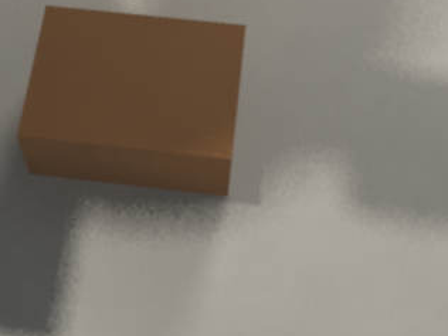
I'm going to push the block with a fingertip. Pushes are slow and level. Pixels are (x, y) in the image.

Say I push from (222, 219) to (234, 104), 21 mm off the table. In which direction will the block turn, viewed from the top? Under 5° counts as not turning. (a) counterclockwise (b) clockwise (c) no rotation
a
